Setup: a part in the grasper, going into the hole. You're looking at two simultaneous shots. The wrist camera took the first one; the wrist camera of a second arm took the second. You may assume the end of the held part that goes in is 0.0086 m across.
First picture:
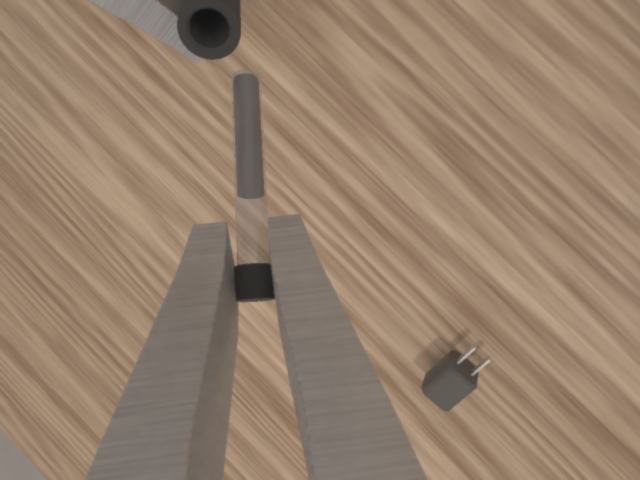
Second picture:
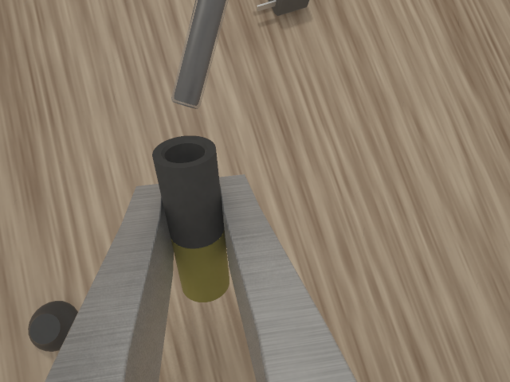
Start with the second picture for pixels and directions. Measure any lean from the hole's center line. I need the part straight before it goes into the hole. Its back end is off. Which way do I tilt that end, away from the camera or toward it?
Toward the camera.
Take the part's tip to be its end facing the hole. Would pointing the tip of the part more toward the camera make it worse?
Yes
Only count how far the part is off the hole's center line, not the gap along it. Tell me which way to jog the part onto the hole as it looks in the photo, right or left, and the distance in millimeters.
Left, 2 millimeters
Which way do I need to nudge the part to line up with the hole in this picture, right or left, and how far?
Left, 2 mm
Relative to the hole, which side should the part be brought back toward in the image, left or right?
Left
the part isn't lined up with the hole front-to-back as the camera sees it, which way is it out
back, away from the camera
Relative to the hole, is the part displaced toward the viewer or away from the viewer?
Away from the viewer
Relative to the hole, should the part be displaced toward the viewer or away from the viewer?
Toward the viewer
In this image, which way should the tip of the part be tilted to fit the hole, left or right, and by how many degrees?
Right, 23 degrees
